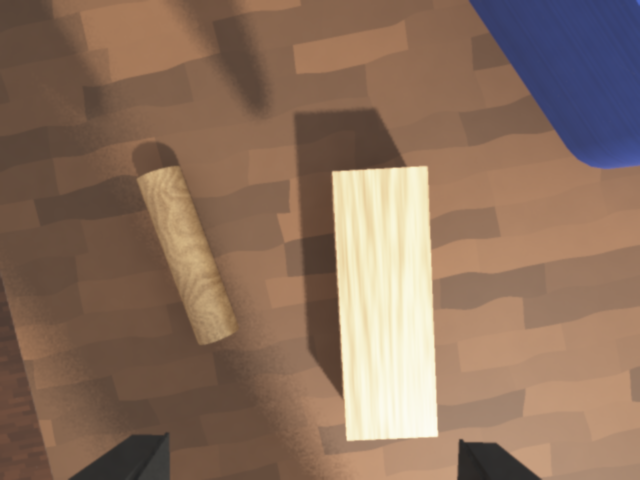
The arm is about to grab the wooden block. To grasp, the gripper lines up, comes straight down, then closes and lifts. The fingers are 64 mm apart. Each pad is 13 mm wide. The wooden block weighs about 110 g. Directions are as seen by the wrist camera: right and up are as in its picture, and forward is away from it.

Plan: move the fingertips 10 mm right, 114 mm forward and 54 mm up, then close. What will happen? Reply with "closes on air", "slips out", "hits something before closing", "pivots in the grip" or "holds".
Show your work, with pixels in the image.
Open fingertips: (270, 228) and (407, 231)
Their height above the table: 19 mm
Way in: a finger hits the wooden block at (415, 249).
Answer: hits something before closing

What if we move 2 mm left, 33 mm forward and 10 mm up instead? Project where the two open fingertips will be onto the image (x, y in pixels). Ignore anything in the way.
(199, 372) and (417, 376)
